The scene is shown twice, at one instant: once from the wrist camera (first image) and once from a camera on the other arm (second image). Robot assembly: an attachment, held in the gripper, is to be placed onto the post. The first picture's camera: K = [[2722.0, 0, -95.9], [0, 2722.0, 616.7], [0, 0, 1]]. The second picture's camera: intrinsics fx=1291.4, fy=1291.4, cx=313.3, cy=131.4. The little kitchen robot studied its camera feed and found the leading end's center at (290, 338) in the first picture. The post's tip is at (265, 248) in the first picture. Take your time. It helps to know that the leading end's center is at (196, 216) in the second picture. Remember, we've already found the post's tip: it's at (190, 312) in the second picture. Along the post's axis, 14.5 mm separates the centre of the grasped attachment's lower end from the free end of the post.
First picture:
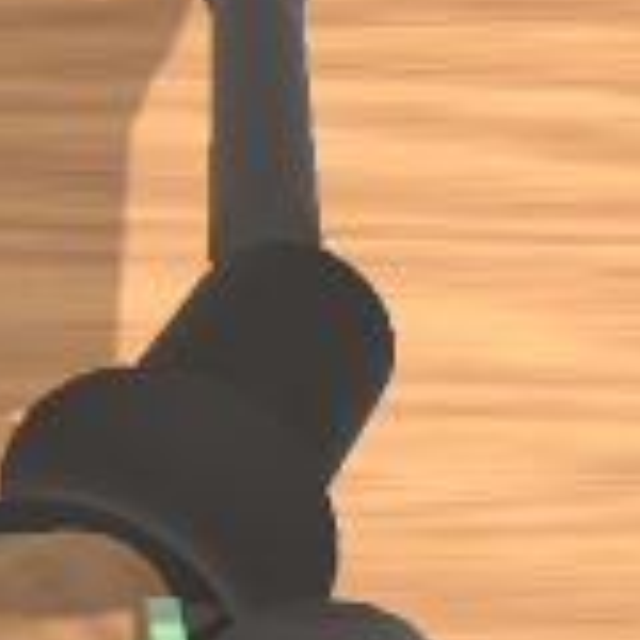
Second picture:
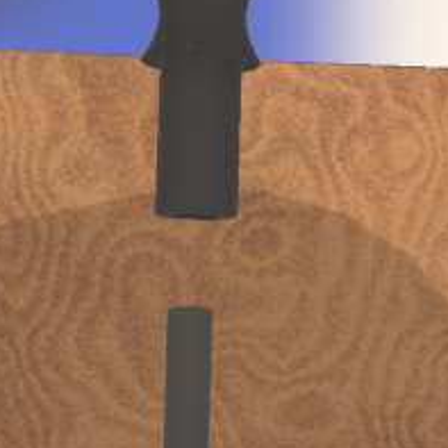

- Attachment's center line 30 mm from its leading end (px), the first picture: (114, 602)
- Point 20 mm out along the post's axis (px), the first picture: (270, 390)
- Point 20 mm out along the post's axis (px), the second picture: (194, 176)
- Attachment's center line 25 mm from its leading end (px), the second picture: (201, 46)
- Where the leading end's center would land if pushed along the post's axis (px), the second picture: (193, 314)
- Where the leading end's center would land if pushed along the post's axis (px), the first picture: (285, 239)
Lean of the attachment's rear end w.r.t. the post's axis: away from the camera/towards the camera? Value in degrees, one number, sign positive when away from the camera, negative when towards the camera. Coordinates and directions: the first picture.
0
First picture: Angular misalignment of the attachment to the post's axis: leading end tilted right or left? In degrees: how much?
Right, 17°
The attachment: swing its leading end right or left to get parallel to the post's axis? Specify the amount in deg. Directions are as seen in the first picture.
Left, 17°
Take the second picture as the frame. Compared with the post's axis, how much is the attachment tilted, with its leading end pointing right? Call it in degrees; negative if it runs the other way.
0
